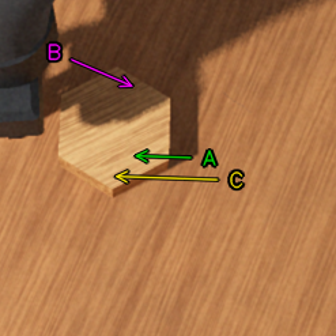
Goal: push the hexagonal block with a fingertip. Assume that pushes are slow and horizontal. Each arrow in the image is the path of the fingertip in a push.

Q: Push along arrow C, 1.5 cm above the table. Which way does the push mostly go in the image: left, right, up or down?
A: left

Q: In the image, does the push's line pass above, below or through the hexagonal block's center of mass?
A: Below it

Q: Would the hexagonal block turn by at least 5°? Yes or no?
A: Yes
